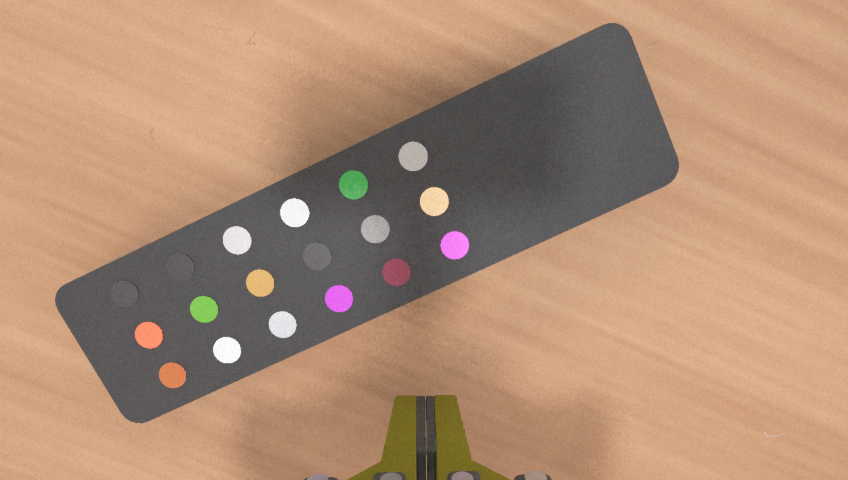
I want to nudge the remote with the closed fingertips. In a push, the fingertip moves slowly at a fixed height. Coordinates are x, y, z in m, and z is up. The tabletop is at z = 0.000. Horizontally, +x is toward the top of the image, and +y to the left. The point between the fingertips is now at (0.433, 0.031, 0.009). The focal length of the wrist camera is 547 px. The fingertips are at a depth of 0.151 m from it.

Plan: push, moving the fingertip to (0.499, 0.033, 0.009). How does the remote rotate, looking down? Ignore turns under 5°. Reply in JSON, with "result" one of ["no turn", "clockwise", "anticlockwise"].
{"result": "anticlockwise"}

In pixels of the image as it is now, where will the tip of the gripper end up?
(419, 170)

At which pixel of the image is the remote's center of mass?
(364, 230)

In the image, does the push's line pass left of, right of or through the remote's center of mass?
Right of it
